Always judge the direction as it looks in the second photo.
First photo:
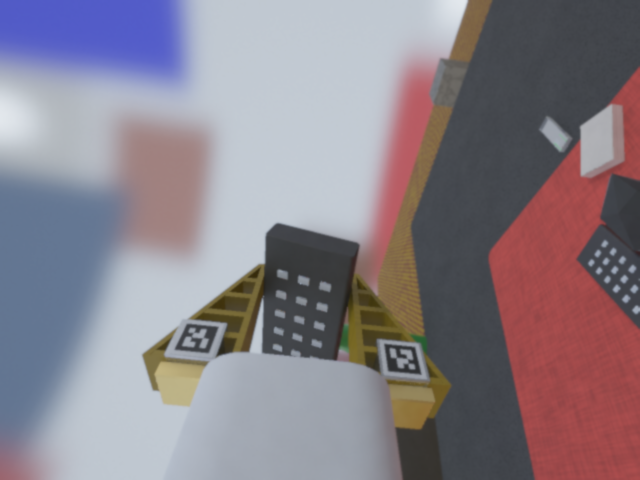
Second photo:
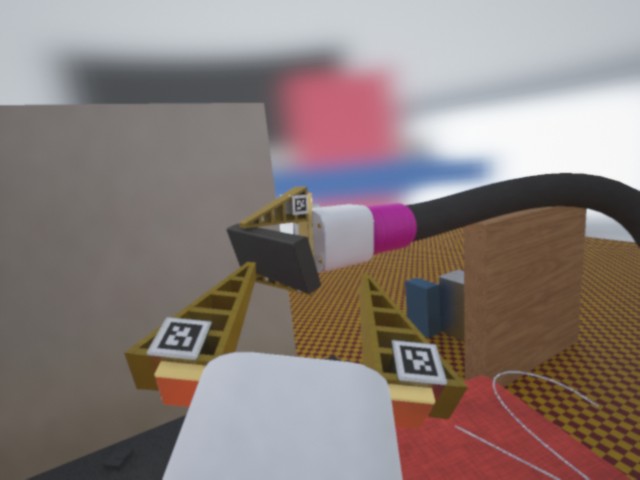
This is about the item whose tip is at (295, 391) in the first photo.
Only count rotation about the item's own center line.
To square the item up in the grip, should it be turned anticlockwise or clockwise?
Clockwise
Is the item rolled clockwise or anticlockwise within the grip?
Anticlockwise
